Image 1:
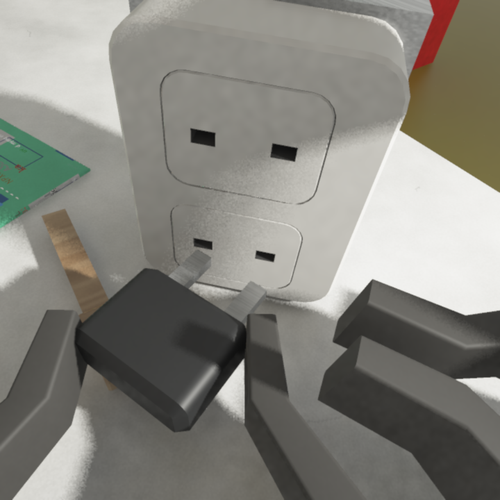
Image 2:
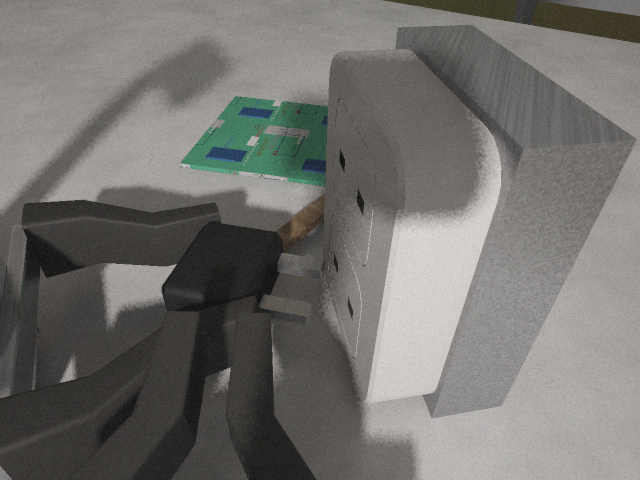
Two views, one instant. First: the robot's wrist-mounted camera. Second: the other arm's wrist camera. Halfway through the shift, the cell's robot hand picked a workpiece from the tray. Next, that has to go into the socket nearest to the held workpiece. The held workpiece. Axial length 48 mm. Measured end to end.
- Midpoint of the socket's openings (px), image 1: (233, 250)
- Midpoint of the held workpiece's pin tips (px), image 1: (231, 272)
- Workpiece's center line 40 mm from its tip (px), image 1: (146, 363)
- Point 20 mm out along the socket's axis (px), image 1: (220, 297)
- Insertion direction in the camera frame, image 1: [0.18, -0.74, 0.65]
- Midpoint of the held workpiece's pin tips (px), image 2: (316, 290)
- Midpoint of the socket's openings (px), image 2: (342, 284)
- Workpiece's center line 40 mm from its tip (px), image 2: (207, 271)
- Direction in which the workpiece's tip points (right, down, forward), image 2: [0.98, 0.16, -0.15]
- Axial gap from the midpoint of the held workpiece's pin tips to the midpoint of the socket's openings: 9.4 mm
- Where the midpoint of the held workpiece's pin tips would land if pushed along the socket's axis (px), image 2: (343, 287)
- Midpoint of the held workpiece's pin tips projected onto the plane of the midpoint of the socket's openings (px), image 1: (237, 251)

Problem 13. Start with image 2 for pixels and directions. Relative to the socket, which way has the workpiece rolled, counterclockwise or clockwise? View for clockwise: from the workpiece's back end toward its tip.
Counterclockwise

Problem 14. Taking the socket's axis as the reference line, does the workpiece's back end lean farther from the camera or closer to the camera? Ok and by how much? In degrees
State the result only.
Farther, 17 degrees

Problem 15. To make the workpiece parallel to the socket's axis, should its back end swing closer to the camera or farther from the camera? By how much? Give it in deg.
Closer, 17 degrees

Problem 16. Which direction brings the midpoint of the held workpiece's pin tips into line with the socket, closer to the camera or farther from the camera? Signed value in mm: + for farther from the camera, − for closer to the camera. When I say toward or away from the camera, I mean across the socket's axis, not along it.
0.6

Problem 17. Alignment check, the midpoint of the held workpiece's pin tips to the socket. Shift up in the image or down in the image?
Up
